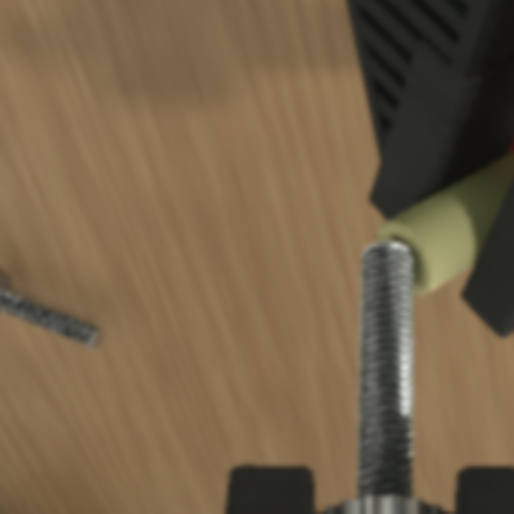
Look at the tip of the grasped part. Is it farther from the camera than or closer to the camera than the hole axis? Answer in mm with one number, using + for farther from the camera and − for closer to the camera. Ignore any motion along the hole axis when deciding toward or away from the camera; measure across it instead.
-2.3
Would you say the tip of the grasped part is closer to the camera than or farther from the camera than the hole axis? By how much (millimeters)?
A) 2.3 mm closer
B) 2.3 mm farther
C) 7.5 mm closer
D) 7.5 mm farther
A
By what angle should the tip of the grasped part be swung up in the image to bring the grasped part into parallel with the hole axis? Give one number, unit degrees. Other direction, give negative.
-47
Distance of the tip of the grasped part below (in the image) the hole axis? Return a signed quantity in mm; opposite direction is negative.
-1.5
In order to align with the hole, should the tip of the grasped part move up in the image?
No
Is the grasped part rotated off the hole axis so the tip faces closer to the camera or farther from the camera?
Farther
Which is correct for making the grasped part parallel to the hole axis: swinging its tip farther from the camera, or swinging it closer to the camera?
Closer
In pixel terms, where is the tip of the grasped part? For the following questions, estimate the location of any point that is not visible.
(386, 254)
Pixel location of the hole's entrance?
(401, 260)
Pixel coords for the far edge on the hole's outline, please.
(388, 268)
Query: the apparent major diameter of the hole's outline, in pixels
59
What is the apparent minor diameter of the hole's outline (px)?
32
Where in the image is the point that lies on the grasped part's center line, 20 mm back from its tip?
(385, 412)
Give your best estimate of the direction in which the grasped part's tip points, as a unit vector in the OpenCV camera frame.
[0.00, -0.84, 0.55]
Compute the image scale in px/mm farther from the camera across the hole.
4.7
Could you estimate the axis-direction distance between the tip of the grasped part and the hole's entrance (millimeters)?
2.9
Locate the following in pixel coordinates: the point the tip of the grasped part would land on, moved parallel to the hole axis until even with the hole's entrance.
(404, 243)
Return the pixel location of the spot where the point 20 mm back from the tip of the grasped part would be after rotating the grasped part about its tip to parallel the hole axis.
(248, 333)
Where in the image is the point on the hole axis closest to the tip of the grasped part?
(383, 270)
